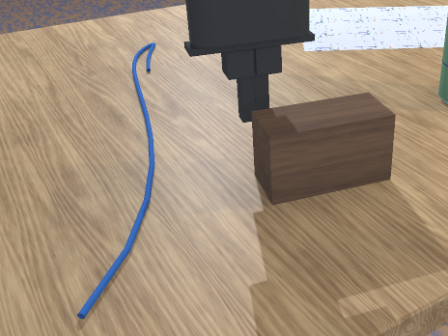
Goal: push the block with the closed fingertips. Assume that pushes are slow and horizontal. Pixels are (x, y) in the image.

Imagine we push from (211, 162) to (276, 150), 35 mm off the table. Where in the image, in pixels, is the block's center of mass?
(322, 146)

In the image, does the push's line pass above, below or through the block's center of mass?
Through it

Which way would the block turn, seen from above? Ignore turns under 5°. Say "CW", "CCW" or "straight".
straight
